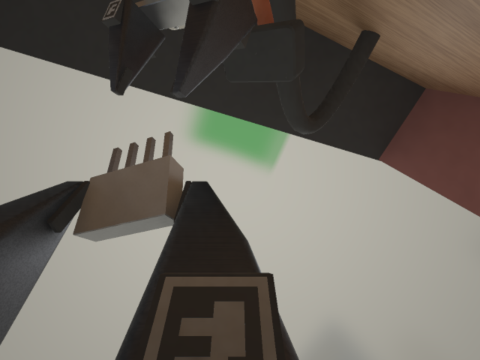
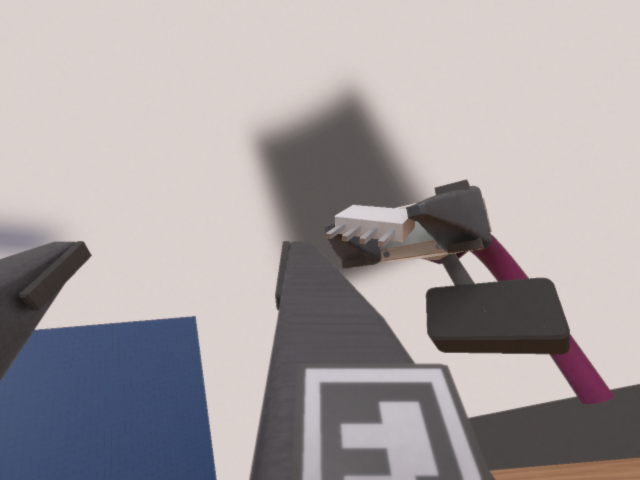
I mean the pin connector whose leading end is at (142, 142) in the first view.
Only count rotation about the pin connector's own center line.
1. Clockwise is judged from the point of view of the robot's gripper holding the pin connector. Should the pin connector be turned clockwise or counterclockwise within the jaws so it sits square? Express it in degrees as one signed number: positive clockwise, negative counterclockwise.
17.4
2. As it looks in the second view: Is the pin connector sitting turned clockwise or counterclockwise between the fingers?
clockwise
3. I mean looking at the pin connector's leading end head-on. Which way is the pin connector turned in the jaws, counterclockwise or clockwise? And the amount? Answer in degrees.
17.4° clockwise
